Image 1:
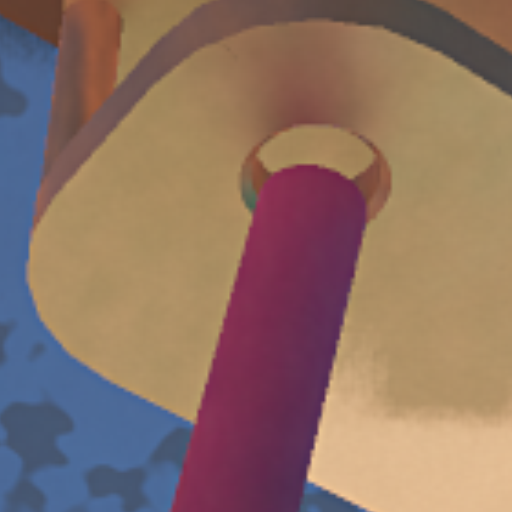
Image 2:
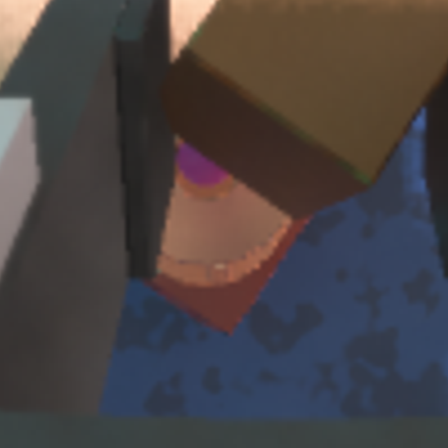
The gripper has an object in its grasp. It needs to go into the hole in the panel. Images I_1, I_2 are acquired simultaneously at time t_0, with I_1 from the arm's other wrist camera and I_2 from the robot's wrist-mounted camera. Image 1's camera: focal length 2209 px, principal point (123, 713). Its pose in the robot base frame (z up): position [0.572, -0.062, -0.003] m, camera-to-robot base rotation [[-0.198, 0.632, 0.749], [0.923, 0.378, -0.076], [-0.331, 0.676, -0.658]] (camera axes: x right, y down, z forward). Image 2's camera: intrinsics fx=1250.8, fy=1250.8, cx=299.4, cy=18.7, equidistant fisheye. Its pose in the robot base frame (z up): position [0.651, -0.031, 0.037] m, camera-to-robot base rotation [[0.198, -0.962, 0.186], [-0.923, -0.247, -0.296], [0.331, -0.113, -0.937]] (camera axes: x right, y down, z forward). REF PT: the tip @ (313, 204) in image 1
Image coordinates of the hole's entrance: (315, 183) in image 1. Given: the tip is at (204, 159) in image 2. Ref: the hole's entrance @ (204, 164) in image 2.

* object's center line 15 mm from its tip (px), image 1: (275, 353)
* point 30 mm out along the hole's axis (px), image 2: (204, 117)
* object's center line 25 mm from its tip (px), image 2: (234, 130)
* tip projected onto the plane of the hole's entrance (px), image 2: (204, 161)
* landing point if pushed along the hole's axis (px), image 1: (314, 188)
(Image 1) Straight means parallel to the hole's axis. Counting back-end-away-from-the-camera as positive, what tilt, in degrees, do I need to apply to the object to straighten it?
3 degrees
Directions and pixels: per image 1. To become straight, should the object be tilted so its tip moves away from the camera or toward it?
It should be tilted so its tip moves toward the camera.
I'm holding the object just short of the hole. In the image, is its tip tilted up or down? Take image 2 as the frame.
Up
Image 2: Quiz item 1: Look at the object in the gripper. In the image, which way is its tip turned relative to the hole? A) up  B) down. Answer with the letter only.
A
